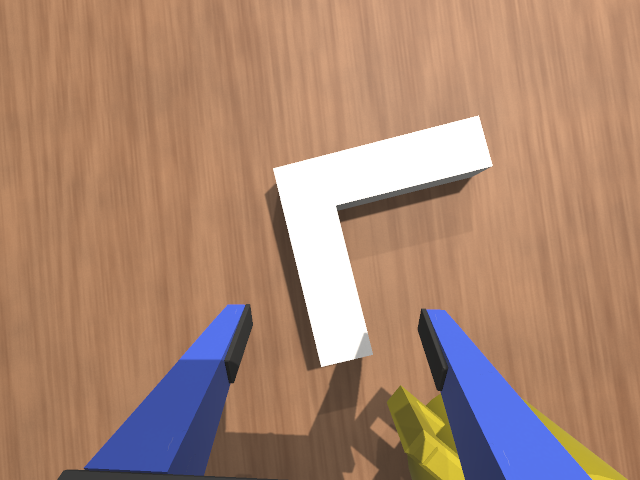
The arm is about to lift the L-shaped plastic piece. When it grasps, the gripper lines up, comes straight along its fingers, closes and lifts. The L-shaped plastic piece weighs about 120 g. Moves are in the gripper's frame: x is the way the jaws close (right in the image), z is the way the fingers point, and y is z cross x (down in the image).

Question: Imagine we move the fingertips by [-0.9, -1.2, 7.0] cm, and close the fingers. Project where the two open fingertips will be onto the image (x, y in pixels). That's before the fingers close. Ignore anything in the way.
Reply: [261, 217] and [376, 218]

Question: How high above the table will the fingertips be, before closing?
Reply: 1.3 cm

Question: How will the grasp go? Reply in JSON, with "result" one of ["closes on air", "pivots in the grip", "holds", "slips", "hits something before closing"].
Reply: {"result": "holds"}

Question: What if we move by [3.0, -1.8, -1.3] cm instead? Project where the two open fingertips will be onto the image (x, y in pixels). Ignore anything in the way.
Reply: [326, 300] and [529, 305]

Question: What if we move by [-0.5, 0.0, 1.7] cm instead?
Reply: [249, 288] and [398, 292]
